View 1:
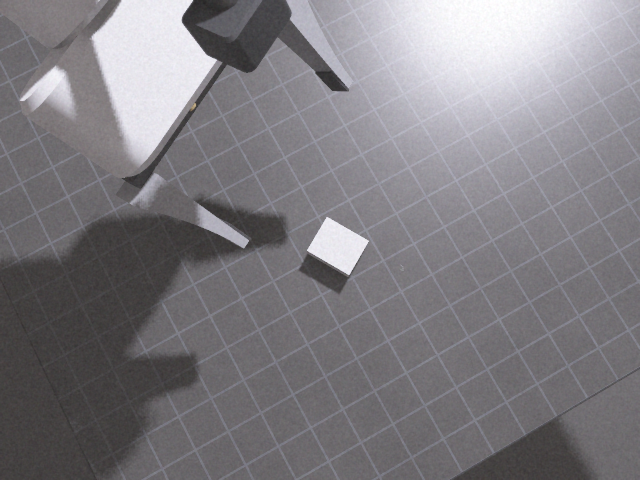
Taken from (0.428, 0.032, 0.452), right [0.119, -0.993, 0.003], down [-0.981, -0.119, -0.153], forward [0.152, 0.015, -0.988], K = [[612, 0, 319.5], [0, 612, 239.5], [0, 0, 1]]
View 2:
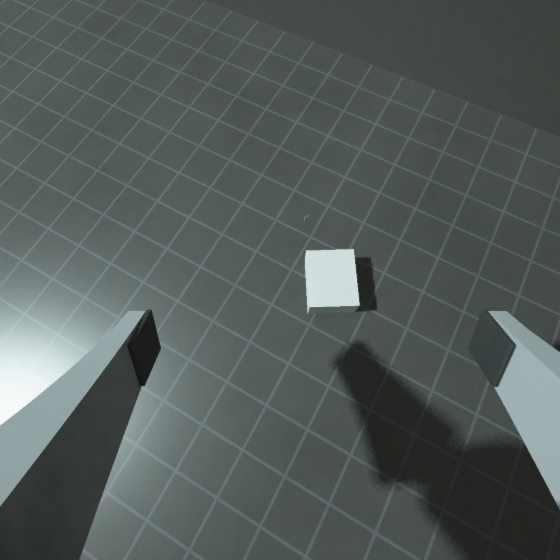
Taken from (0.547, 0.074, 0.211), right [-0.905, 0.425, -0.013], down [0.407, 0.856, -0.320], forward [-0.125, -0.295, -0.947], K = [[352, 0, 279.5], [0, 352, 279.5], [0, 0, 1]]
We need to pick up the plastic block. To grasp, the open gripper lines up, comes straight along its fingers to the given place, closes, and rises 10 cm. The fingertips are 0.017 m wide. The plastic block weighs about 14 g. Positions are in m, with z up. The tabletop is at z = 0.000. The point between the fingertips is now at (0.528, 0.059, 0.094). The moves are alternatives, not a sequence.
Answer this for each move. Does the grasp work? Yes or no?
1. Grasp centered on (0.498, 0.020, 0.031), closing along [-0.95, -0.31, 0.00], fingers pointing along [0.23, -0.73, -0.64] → No
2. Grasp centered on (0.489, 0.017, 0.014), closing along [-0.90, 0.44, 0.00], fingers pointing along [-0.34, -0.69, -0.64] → Yes
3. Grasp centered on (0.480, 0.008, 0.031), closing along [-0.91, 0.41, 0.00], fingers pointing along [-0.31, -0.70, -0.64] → No
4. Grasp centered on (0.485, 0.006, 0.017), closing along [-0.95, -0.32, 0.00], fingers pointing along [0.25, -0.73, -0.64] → No
